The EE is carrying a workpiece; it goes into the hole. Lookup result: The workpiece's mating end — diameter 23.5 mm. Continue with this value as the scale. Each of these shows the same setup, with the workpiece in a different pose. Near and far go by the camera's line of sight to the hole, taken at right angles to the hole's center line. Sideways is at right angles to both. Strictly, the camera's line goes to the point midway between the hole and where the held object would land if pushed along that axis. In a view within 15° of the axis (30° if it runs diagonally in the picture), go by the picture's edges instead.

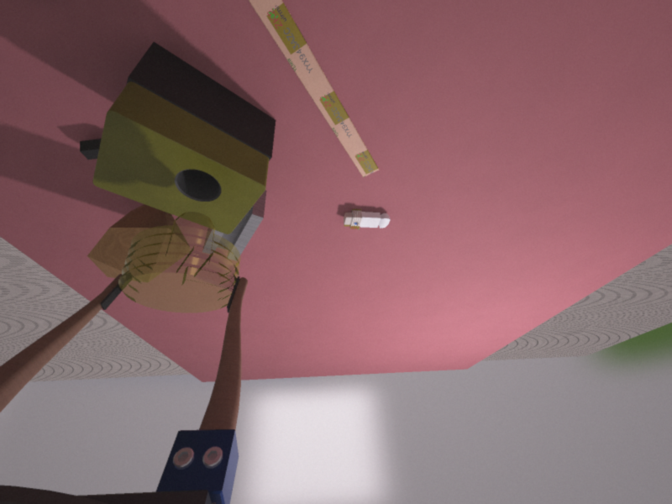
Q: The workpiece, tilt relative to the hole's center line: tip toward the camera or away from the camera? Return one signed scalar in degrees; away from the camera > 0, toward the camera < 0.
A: -2.3
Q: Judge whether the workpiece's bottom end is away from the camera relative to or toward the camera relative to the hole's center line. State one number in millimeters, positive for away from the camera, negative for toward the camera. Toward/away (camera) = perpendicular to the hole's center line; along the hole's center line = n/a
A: 9.9
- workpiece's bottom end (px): [195, 221]

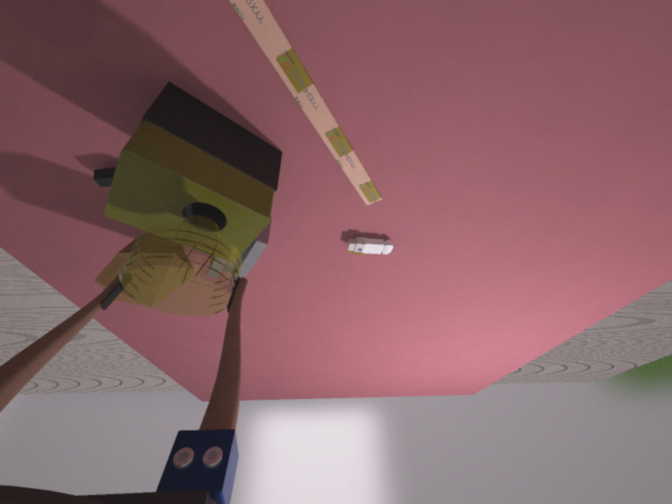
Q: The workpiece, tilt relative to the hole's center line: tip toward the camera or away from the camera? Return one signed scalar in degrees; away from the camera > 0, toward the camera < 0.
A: 0.0
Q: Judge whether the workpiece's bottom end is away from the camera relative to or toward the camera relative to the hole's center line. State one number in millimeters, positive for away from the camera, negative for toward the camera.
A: 0.0
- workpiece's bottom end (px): [202, 225]

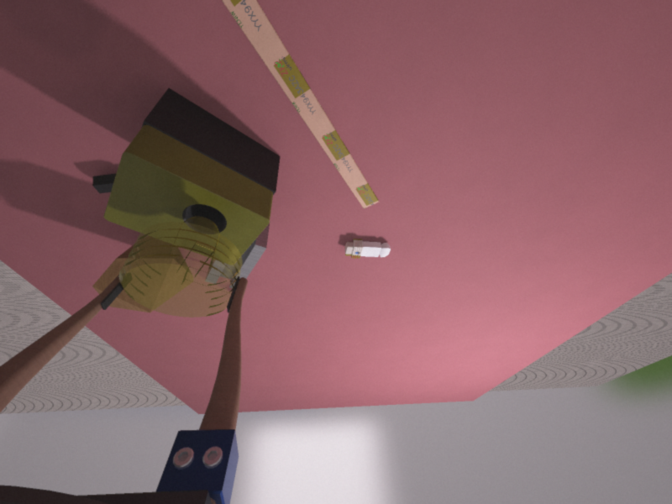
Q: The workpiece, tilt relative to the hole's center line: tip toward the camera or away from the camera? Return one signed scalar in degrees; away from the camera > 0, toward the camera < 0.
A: 0.0
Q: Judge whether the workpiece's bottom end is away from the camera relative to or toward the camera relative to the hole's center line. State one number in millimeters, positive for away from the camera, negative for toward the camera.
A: -0.7
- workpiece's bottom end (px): [202, 227]

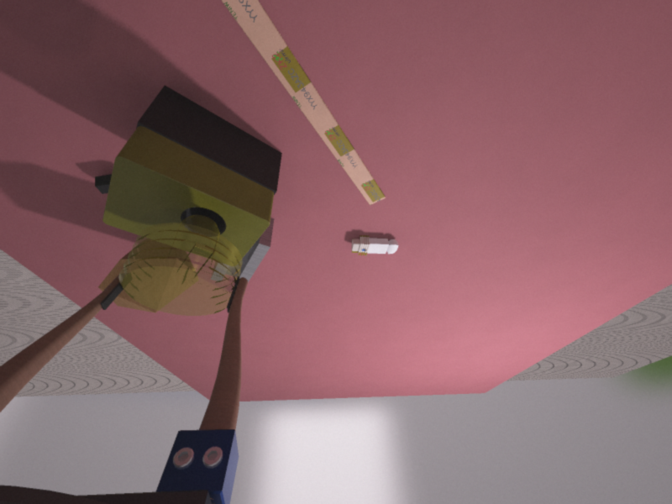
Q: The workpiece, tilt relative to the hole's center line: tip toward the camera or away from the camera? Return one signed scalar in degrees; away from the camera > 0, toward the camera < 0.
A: -0.3
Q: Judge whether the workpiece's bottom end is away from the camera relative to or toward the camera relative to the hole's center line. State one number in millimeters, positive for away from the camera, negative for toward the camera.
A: -0.1
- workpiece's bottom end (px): [201, 225]
